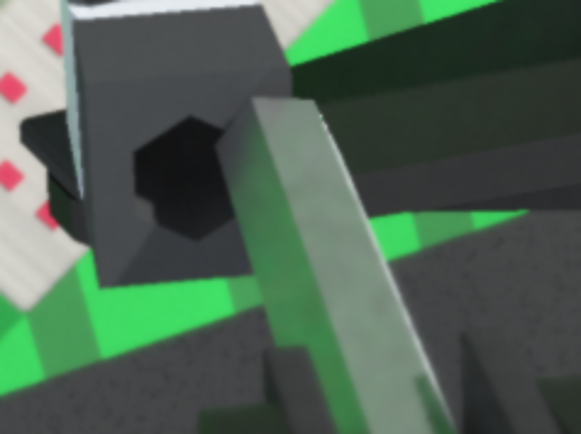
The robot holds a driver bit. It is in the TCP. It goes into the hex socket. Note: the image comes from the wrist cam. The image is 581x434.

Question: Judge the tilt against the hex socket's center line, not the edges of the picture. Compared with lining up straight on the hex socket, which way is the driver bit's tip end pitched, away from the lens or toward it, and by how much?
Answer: Toward the lens, 3°
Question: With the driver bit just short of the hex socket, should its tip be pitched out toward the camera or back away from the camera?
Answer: Back away from the camera
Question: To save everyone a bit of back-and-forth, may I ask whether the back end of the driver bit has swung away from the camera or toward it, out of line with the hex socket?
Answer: Away
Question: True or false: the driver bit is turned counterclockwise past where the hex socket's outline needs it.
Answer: True
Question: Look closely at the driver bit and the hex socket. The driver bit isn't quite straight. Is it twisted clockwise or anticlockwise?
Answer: anticlockwise
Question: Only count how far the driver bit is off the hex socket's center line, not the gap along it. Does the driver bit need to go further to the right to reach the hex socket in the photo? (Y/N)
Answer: N
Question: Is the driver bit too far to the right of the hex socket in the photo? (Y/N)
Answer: Y
